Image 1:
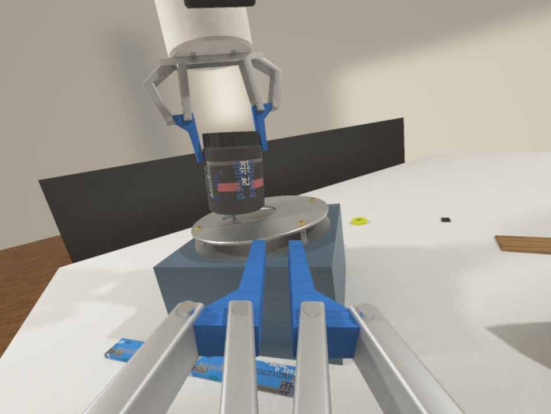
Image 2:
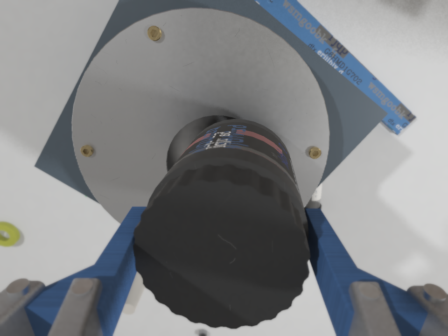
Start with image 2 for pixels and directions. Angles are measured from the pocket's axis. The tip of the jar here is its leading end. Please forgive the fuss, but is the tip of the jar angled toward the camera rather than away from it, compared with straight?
No
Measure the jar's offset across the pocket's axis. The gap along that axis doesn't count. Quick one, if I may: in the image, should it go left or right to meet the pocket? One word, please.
left
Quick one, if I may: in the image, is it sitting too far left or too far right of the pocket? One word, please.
right
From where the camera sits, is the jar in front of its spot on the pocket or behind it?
in front
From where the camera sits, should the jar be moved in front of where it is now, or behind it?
behind
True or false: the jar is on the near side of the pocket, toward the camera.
True
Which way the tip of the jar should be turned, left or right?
It should be turned to the left.
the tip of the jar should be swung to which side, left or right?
left
